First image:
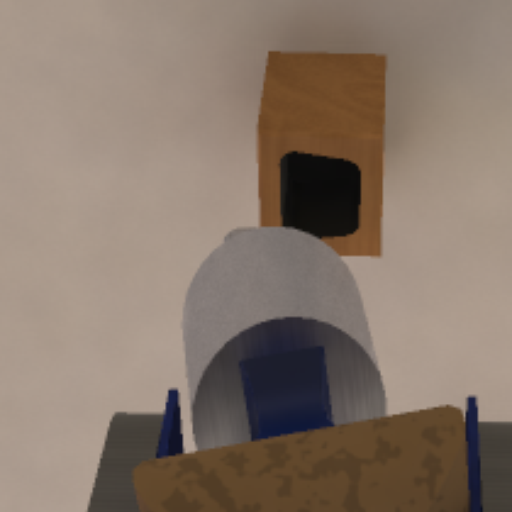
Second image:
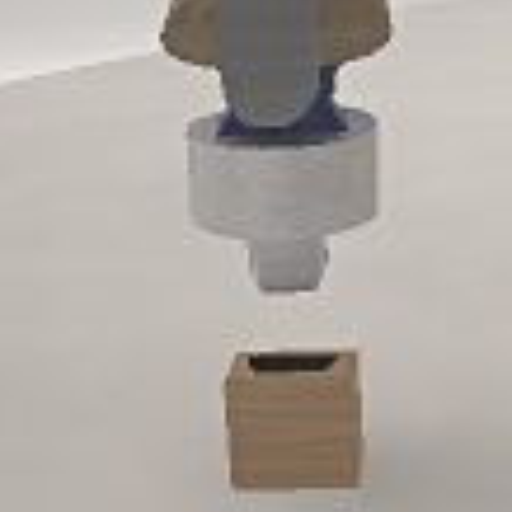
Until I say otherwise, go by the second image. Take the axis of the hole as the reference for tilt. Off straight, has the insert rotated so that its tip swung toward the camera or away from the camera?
Away from the camera
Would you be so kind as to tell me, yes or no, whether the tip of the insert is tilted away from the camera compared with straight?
Yes
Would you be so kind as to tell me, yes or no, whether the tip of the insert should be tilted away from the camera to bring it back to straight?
No
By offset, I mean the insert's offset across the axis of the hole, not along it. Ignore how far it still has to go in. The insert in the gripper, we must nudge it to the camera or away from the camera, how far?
To the camera, 5.7 mm.
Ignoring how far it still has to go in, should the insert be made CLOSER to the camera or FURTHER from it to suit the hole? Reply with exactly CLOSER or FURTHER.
CLOSER
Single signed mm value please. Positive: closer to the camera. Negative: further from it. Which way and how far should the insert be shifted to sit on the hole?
5.7
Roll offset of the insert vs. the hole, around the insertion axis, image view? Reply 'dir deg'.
ccw 5
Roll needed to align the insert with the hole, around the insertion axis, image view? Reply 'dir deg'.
cw 5
